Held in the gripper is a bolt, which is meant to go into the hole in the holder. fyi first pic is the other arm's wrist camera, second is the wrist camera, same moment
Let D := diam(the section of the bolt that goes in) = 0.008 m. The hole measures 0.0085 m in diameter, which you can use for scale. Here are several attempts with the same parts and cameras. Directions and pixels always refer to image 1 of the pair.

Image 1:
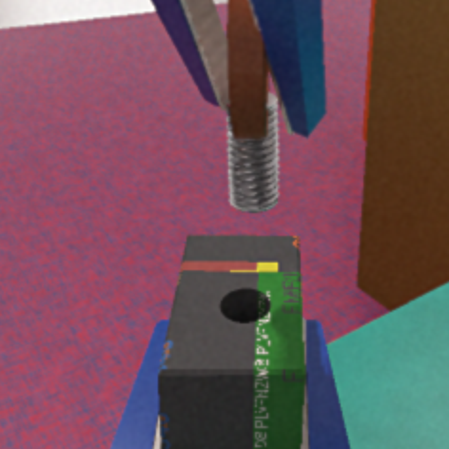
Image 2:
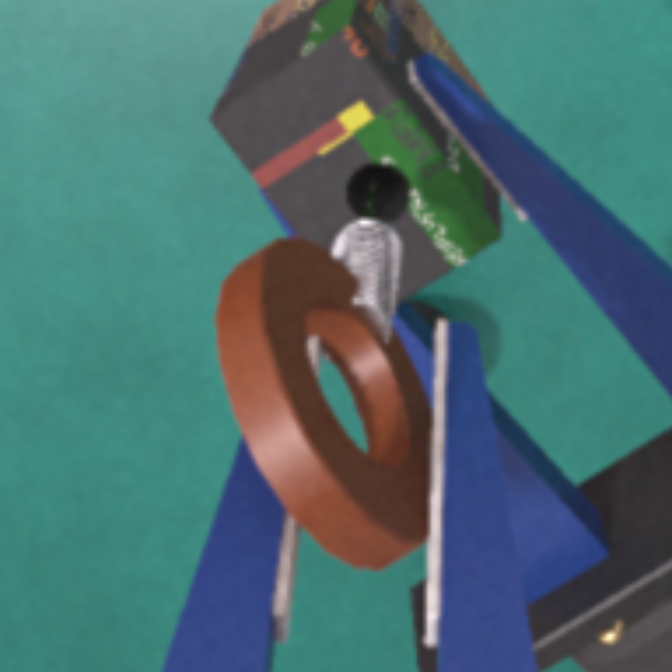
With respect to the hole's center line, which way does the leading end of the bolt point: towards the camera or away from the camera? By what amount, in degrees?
towards, 1°
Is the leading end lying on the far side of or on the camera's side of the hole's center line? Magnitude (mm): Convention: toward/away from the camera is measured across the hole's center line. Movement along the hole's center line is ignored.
far side, 2 mm
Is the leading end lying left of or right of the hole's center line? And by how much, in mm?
right, 1 mm

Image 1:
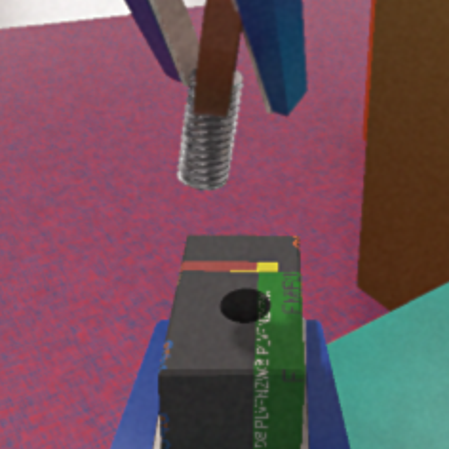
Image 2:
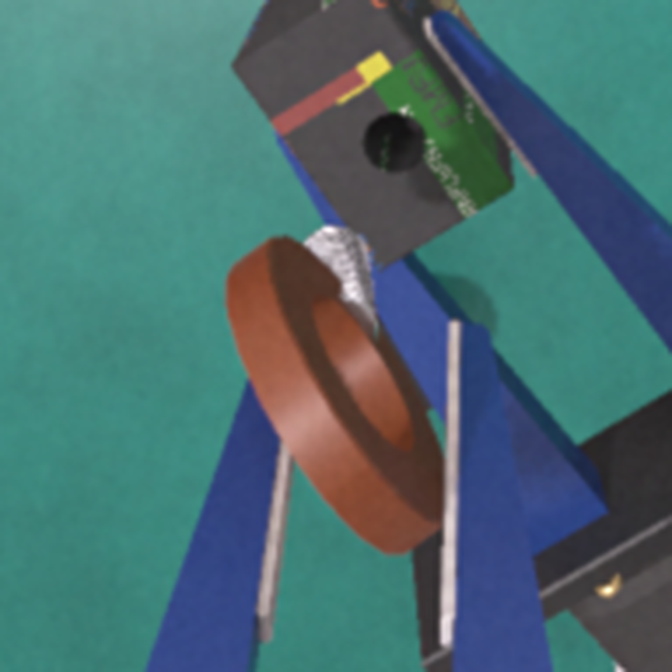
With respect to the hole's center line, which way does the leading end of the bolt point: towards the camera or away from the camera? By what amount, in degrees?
away, 2°
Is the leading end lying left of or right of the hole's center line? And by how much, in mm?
left, 7 mm
